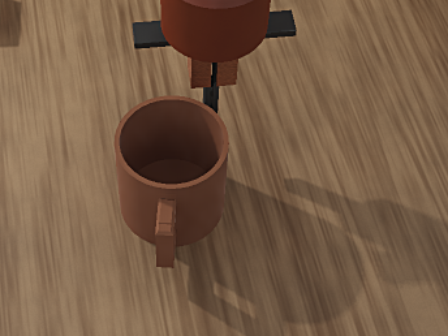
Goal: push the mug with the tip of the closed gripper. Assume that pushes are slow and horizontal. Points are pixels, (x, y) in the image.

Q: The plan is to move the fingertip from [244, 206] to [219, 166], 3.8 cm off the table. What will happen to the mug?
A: It slides, and turns counterclockwise by about 35° (seen from above).
